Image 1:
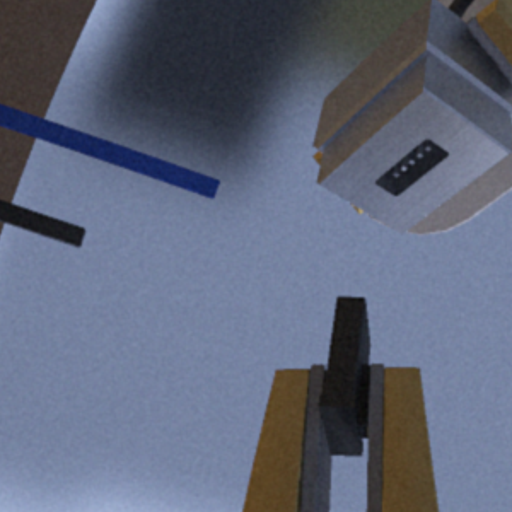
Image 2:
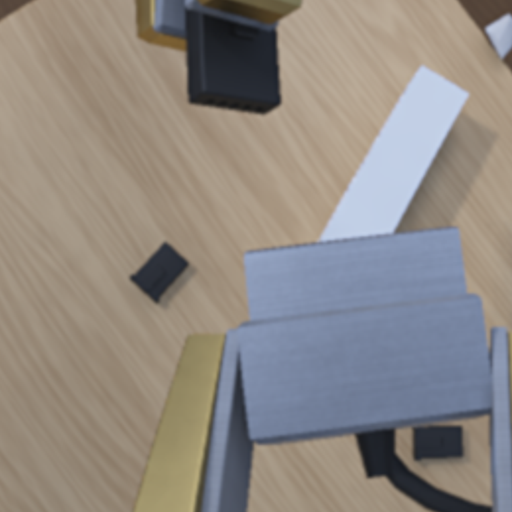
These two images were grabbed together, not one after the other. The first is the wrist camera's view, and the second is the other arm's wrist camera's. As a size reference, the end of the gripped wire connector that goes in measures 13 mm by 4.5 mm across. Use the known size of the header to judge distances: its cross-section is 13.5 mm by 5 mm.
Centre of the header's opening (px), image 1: [411, 168]
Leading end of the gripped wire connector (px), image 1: [354, 321]
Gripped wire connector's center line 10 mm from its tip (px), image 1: [347, 375]
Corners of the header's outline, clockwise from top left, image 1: [373, 182], [427, 137], [451, 154], [396, 197]
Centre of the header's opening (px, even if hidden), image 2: [353, 252]
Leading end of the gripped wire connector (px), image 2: [235, 104]
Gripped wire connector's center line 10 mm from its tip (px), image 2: [232, 38]
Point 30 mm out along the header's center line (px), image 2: [333, 46]
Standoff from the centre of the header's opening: 22.1 mm
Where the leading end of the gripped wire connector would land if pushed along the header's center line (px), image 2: [247, 262]
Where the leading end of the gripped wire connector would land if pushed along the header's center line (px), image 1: [368, 218]

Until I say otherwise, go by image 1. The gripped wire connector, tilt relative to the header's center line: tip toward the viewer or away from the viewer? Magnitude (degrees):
0.0 degrees

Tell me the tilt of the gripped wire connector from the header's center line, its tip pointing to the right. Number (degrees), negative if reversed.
0.0

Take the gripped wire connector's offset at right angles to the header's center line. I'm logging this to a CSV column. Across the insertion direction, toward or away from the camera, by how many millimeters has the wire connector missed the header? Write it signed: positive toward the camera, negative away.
-12.9

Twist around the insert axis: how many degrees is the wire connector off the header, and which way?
41.0°, counterclockwise

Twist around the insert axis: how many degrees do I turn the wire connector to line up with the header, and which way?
41.0°, clockwise

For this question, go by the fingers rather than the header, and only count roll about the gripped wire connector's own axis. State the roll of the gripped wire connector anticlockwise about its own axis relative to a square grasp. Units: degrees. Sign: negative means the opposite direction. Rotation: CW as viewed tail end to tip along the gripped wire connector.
0.1

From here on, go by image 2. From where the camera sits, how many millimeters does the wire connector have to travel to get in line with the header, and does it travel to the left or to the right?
14.2 mm, to the right

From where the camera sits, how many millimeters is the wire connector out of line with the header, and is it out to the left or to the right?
14.2 mm, to the left
